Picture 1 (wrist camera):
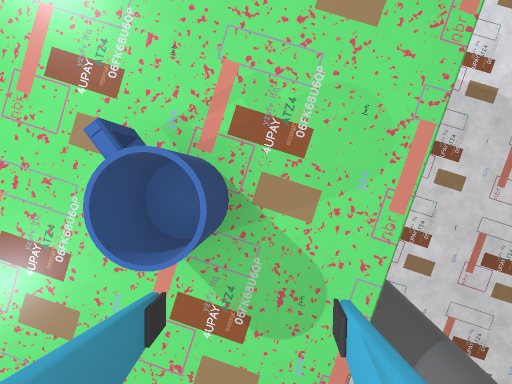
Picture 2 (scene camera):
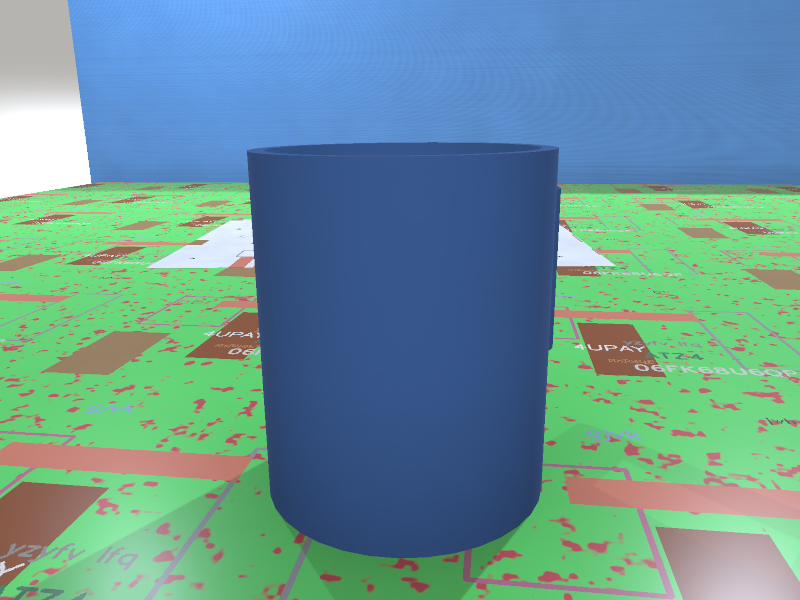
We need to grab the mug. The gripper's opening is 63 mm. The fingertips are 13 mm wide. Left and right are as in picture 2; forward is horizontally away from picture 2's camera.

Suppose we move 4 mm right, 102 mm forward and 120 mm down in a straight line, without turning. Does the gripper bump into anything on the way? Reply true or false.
true
